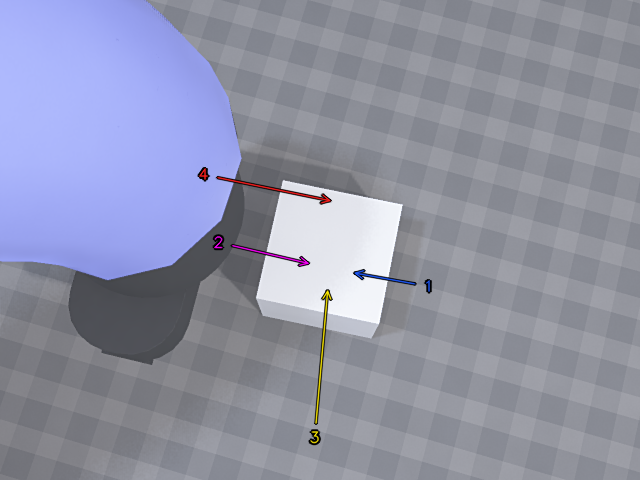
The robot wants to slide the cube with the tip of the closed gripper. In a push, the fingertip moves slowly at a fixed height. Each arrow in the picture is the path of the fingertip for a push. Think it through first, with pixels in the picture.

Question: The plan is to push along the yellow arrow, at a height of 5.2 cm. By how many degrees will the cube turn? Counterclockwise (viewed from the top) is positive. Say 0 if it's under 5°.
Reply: Center of mass: (329, 263)
Path: (315, 423) to (327, 291)
The line of the push goes through the center of mass.
That leaves almost no lever to turn it.
Answer: 0
